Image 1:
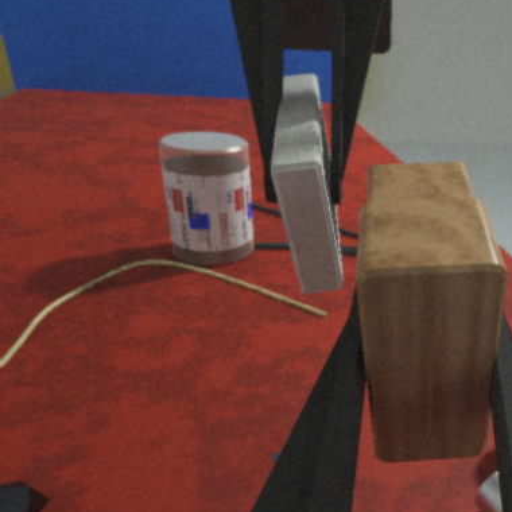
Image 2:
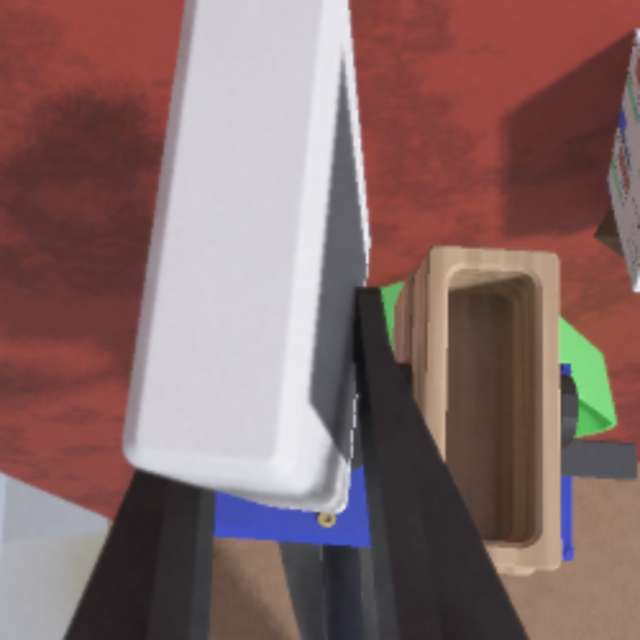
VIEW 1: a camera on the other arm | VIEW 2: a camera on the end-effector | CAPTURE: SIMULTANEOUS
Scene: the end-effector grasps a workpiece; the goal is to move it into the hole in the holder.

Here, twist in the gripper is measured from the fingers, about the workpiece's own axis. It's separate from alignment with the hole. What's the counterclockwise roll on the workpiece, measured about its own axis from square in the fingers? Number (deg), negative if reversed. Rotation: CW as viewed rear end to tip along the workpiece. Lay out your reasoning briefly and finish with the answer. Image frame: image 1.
Across its tip, its midline runs from (291, 238) to (328, 233)
Square in the fingers, that would run from (291, 236) to (328, 235)
So it's rolled about 7° clockwise
=> -7
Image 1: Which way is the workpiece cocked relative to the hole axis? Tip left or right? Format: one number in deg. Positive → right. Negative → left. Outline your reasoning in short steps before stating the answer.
Tip at (310, 236)
50 mm back along its center line: (309, 160)
If it were straight, that would be at (324, 159)
The difference has a component of 14.7 px left
At about 2.85 px/mm, that's 14.7 / 2.85 = 5.2 mm
Its rear end leans asin(5.2 / 50) = 6° that way, so its tip points right
=> 6
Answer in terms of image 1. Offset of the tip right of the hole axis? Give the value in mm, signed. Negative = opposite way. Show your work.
Tip at (310, 236), hole at (417, 256)
Gap along the axis ≈ 14.2 mm
Pushed straight in, it lands at (304, 266)
Its miss has a component of 112.6 px left
Scale that way ≈ 3.84 px/mm
Offset = 112.6 / 3.84 = 29.3 mm
=> -29.3
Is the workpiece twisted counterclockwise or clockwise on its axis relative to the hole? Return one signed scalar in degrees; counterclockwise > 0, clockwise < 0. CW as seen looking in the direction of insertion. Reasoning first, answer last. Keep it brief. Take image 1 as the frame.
Across its tip, its midline runs from (291, 238) to (328, 233)
Matched to the hole, that would run from (291, 238) to (328, 234)
So it's rolled about 2° clockwise
=> -2
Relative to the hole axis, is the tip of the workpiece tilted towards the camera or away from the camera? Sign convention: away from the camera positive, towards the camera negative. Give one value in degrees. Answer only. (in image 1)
-1
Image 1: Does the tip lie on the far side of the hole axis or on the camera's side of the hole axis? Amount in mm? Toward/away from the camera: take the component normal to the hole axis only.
far side, 4.7 mm
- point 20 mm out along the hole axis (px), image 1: (413, 216)
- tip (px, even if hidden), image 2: (316, 365)
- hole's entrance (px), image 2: (492, 400)
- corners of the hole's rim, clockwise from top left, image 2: (449, 266), (536, 271), (537, 544), (444, 537)
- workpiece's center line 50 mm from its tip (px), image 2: (279, 282)
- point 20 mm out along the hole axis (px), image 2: (519, 381)
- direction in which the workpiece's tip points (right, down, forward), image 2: [0.12, 0.26, 0.96]
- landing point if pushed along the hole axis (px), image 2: (314, 380)
